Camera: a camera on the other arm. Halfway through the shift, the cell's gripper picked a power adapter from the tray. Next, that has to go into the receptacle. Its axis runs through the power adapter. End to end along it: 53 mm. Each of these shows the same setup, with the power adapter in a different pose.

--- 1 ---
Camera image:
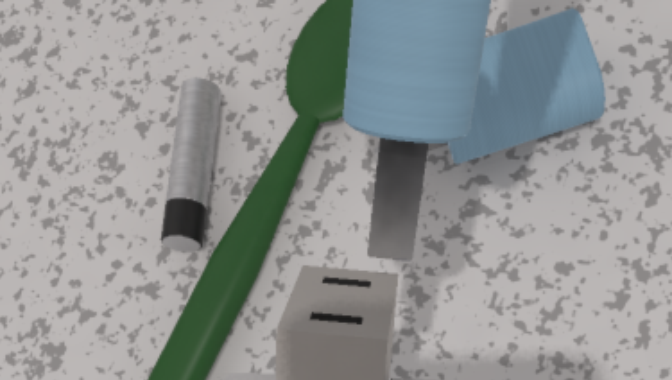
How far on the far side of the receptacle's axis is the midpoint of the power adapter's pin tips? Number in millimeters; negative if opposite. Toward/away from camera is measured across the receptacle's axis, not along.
6.9
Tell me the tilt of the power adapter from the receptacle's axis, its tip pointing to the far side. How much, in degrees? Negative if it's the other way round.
0

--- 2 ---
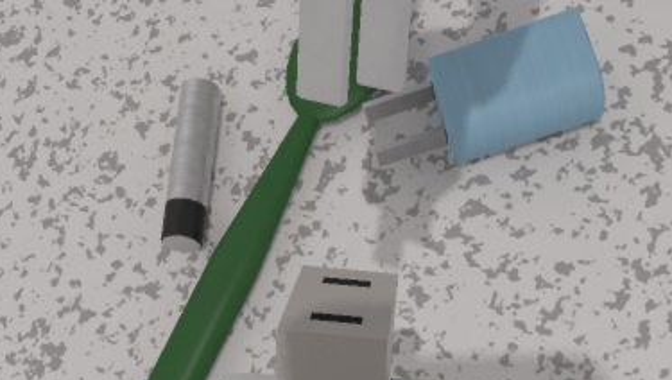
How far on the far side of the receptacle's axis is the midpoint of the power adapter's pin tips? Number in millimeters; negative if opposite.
-2.6
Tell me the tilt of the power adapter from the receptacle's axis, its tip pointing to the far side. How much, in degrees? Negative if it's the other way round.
-1

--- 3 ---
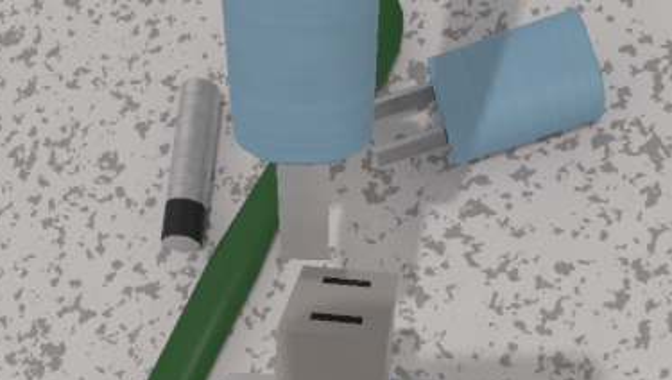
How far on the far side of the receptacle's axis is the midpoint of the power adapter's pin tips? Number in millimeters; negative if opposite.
0.3
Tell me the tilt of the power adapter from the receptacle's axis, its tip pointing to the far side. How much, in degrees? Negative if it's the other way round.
16

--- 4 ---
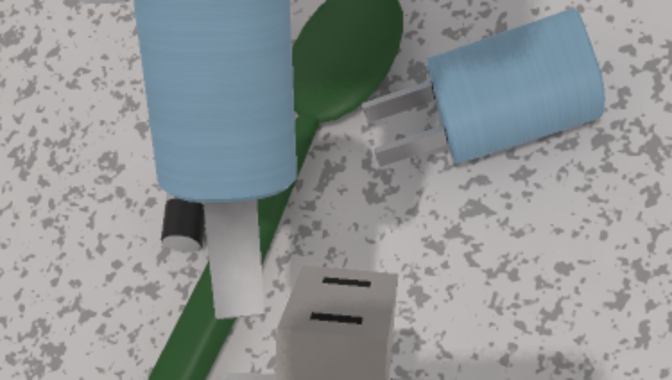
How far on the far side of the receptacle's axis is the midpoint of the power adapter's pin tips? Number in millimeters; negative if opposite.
-4.8
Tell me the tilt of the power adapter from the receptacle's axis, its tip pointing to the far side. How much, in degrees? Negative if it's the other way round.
3

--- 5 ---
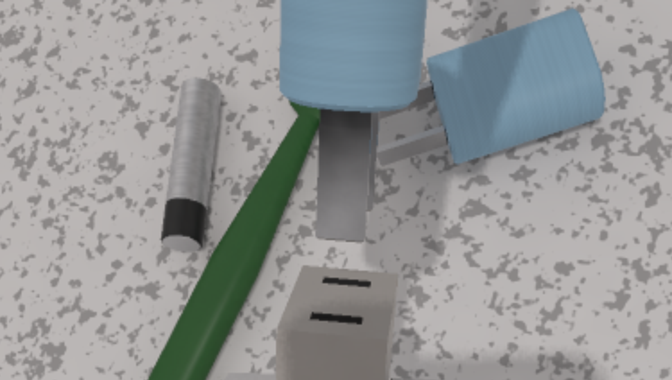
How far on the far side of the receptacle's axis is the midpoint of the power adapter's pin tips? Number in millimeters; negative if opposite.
0.0
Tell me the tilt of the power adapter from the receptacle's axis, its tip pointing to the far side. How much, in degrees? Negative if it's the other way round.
0

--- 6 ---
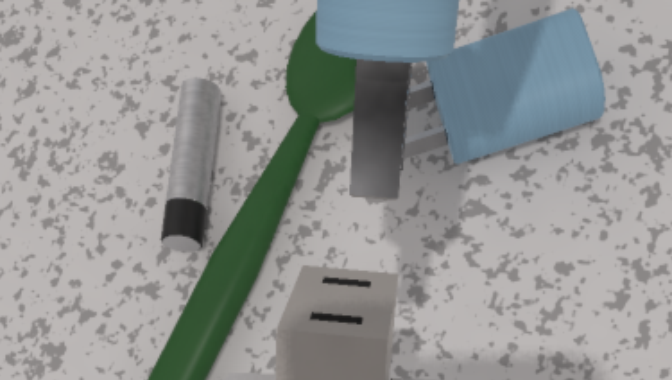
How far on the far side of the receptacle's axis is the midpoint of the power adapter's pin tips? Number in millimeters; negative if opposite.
2.5
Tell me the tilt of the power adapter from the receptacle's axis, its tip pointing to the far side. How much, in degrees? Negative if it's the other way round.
0
